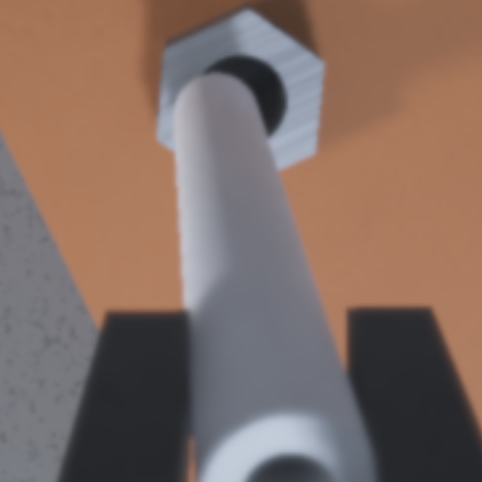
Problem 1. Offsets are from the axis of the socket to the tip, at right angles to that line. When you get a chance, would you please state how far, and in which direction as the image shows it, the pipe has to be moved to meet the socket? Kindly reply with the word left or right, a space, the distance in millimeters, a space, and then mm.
right 2.4 mm
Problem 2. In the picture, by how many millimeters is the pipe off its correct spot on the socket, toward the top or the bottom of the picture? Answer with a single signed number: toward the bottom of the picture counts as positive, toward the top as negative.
+0.9 mm
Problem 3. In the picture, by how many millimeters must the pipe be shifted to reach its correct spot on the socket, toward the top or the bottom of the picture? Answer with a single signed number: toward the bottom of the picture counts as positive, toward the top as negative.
-0.9 mm
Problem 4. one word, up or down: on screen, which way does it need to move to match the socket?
up
